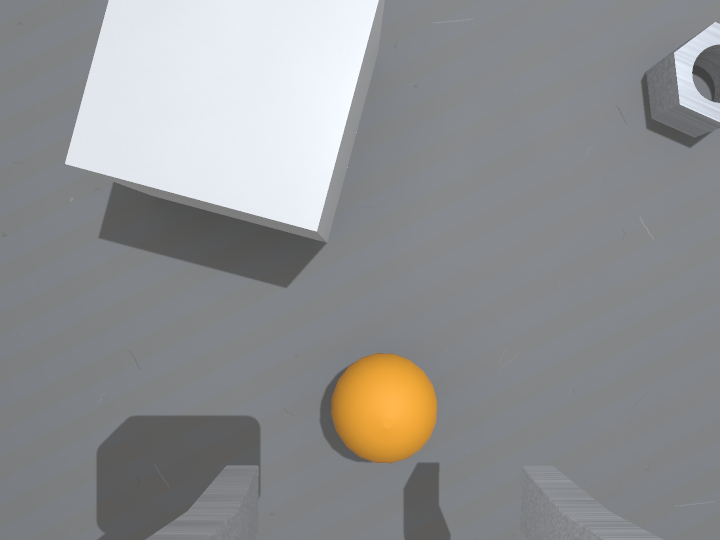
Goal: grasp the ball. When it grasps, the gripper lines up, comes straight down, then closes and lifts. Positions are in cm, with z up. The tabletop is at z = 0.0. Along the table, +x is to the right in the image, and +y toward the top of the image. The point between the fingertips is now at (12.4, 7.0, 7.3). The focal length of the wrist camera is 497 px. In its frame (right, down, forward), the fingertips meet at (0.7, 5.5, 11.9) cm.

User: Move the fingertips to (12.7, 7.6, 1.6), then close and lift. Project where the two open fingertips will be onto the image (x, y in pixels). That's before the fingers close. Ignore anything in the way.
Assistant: (295, 405) and (472, 406)

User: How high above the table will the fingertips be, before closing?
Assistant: 1.6 cm

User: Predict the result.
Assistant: It's held firmly, and lifts cleanly.

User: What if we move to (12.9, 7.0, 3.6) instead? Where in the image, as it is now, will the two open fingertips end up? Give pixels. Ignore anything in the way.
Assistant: (297, 443) and (497, 443)

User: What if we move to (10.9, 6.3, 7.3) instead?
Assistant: (195, 526) and (458, 526)

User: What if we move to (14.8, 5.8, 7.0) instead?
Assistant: (358, 537) and (612, 537)

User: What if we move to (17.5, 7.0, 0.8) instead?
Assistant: (428, 415) and (595, 416)

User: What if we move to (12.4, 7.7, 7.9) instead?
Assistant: (254, 477) and (529, 477)

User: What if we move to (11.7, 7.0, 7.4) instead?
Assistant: (226, 500) and (491, 500)

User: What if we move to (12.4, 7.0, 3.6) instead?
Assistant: (280, 444) and (480, 444)

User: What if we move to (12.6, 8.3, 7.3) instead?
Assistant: (265, 441) and (527, 442)
